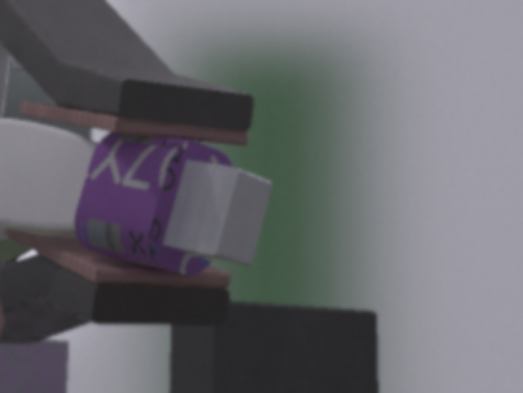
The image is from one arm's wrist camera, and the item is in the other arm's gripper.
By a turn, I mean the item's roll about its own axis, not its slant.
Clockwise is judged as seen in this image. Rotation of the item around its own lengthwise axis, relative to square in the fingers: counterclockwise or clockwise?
clockwise

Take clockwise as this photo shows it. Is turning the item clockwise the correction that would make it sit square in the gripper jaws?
no

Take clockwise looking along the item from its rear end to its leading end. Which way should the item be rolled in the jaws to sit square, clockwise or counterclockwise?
clockwise
